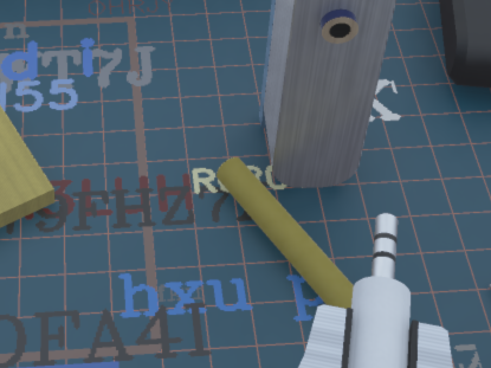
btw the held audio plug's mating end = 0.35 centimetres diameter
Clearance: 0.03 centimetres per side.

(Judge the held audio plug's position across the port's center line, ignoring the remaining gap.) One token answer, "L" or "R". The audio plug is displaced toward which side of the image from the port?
R
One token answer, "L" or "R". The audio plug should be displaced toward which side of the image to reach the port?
L
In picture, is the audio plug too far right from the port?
Yes
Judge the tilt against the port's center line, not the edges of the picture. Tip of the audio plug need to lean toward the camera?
Yes
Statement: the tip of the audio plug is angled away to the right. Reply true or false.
true
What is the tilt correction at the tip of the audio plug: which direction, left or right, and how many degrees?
Left, 13°
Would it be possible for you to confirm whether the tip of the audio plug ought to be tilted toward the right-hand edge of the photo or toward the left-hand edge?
It ought to be tilted toward the left-hand edge.
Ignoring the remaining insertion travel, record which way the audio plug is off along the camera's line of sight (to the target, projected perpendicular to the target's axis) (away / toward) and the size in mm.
Toward, 1 mm
